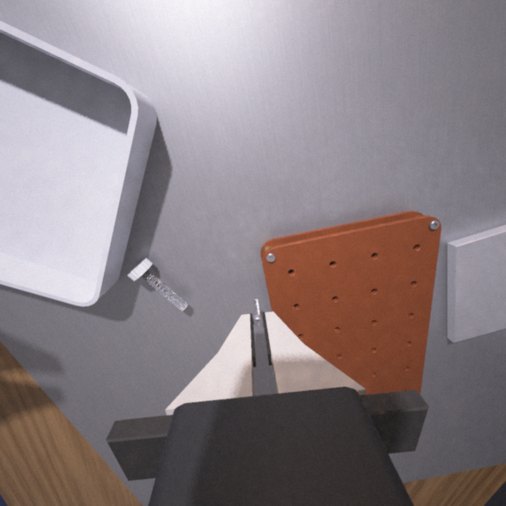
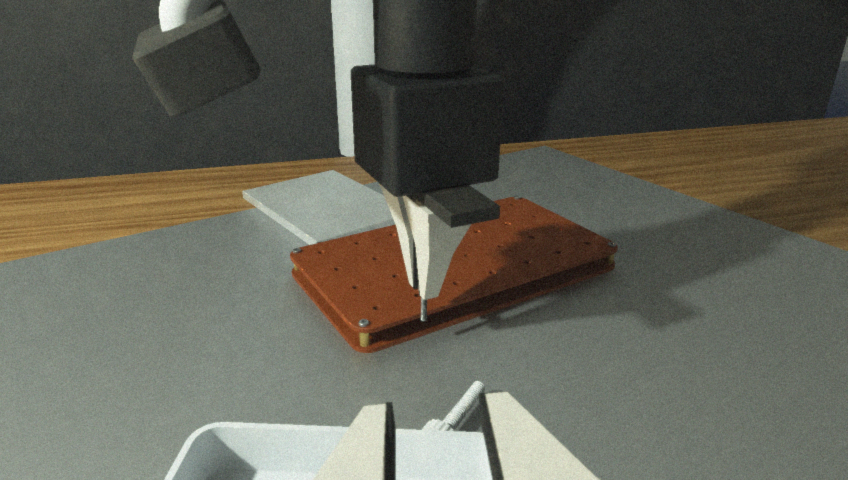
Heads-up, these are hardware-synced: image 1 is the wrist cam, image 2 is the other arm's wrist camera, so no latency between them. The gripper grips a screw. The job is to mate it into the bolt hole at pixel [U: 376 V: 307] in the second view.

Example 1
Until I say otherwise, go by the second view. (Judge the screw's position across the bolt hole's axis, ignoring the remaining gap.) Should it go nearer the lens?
No
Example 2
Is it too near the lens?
Yes
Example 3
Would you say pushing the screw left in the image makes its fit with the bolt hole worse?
No
